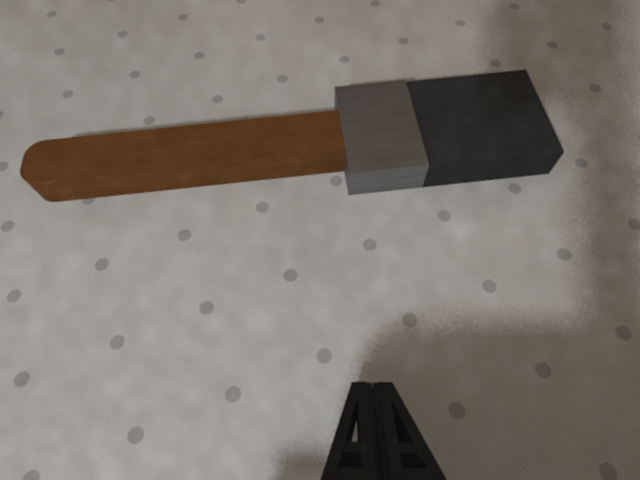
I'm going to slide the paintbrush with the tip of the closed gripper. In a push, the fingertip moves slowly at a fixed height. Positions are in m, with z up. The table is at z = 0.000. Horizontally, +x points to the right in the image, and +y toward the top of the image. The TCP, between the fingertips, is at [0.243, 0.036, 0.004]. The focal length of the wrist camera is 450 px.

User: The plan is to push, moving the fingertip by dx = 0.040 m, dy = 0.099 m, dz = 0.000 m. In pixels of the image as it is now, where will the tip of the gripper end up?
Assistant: [464, 111]

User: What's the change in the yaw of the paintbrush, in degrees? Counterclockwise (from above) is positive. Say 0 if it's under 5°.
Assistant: 17

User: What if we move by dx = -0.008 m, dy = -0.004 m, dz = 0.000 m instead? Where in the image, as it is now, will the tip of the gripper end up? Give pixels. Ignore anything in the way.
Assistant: [341, 407]

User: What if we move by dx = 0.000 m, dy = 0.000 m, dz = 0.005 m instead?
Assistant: [372, 388]
